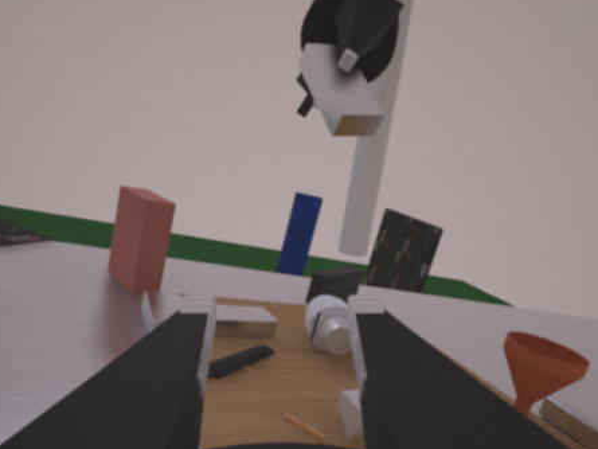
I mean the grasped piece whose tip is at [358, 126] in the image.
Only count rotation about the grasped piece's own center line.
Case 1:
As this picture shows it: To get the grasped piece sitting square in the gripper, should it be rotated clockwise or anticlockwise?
Clockwise
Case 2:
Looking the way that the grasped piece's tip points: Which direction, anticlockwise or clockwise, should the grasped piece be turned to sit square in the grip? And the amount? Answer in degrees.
13° anticlockwise
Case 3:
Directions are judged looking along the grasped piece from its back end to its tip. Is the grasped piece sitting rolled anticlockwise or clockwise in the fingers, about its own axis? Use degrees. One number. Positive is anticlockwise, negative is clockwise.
-13
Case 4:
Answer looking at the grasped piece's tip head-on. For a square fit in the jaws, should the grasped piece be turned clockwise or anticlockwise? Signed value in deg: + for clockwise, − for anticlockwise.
13
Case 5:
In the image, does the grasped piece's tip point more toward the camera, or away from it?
Toward
